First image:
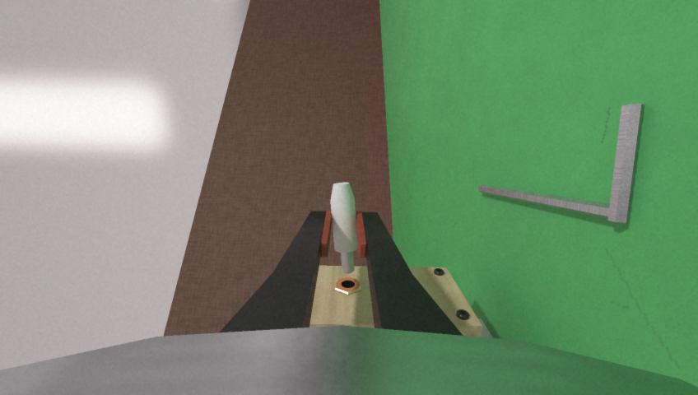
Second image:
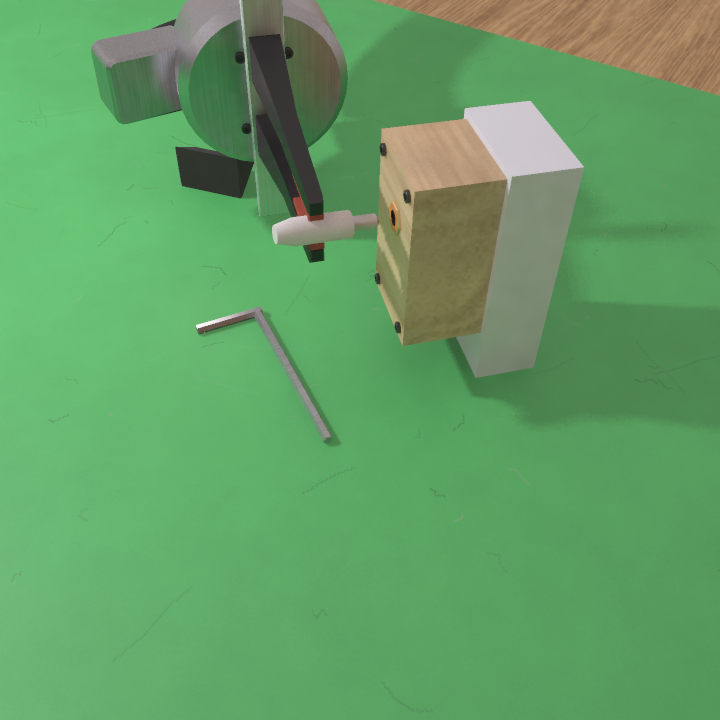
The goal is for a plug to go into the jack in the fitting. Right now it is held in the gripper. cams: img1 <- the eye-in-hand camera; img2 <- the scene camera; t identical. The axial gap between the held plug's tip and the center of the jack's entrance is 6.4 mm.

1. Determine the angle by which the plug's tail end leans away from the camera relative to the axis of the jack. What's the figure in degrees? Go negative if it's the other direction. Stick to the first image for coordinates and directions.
7

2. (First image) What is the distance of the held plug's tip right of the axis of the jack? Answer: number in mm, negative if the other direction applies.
0.0
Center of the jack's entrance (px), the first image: x=347, y=284
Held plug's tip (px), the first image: x=348, y=271
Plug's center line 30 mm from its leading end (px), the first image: x=343, y=205
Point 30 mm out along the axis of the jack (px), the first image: x=349, y=222
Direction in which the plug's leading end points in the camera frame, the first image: [0.07, 0.98, 0.17]
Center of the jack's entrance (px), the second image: x=393, y=218
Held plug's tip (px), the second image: x=376, y=220
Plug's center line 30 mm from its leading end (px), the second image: x=300, y=231
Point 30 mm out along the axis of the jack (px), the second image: x=314, y=228
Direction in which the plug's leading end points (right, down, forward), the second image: [0.92, -0.19, 0.33]
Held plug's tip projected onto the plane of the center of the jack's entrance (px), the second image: x=393, y=218
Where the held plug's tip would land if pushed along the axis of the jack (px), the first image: x=348, y=284

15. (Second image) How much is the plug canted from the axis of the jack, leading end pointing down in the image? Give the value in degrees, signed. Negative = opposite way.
0
